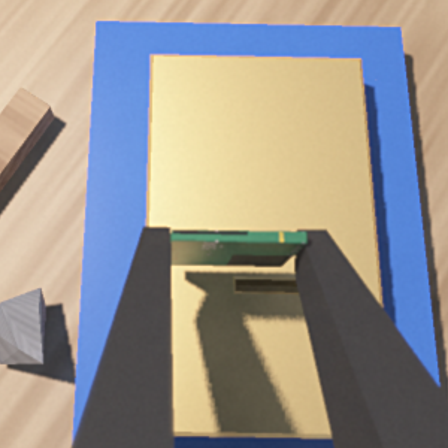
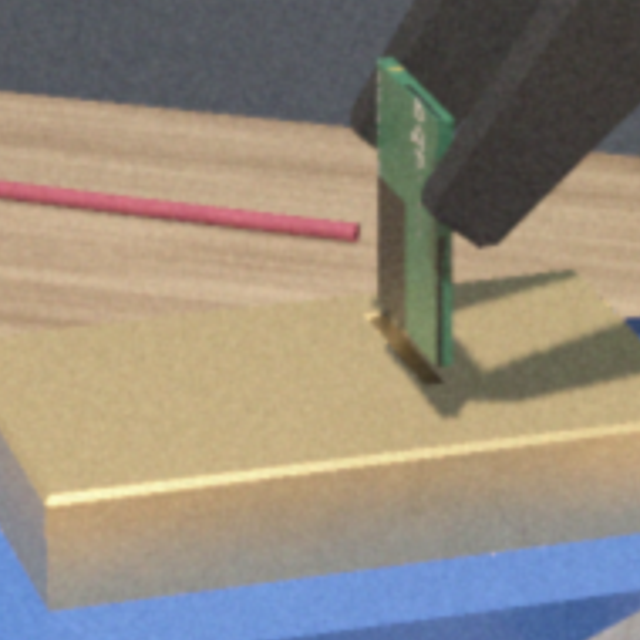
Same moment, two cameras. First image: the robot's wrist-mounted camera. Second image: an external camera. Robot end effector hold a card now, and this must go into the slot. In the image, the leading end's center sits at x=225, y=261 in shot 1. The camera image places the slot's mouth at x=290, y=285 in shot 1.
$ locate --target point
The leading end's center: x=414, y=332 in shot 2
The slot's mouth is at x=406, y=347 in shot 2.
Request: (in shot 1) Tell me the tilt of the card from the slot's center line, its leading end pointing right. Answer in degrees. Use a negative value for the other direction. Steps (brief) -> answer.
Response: Leading end at x=225, y=261
30 mm back along its center line: x=238, y=237
If it were straight, that would be at x=238, y=237
The difference has a component of 0.0 px left
At about 5.57 px/mm, that's 0.0 / 5.57 = 0.0 mm
Its tail end leans asin(0.0 / 30) = 0° that way
Answer: 0
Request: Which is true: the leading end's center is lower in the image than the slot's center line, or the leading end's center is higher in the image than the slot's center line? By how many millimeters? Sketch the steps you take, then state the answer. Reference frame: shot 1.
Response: Leading end at x=225, y=261, slot at x=290, y=285
Gap along the axis ≈ 8.4 mm
Pushed straight in, it lands at x=222, y=266
Its miss has a component of 19.0 px up in the image
Scale that way ≈ 4.63 px/mm
Offset = 19.0 / 4.63 = 4.1 mm
Answer: higher, 4.1 mm
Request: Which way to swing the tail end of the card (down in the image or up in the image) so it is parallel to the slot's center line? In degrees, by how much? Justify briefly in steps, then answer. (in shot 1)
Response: Leading end at x=225, y=261
30 mm back along its center line: x=238, y=237
If it were straight, that would be at x=238, y=237
The difference has a component of 0.0 px up in the image
At about 5.66 px/mm, that's 0.0 / 5.66 = 0.0 mm
Its tail end leans asin(0.0 / 30) = 0° that way
Answer: 0°
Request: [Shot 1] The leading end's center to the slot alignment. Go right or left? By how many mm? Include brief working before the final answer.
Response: Leading end at x=225, y=261, slot at x=290, y=285
Gap along the axis ≈ 8.4 mm
Pushed straight in, it lands at x=222, y=266
Its miss has a component of 67.9 px left
Scale that way ≈ 4.47 px/mm
Offset = 67.9 / 4.47 = 15.2 mm
Answer: right, 15.2 mm
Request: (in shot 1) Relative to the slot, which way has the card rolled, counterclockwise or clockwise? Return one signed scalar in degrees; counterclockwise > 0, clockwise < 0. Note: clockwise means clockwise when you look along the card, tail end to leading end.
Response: 0
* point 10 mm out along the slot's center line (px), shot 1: x=298, y=280
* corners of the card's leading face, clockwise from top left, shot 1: x=169, y=255, x=280, y=257, x=281, y=267, x=169, y=265
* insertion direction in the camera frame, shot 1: [-0.01, 0.39, 0.92]
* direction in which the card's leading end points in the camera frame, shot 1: [-0.01, 0.39, 0.92]
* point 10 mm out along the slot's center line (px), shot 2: x=406, y=274
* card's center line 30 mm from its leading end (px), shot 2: x=414, y=103
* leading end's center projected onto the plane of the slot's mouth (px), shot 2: x=414, y=394
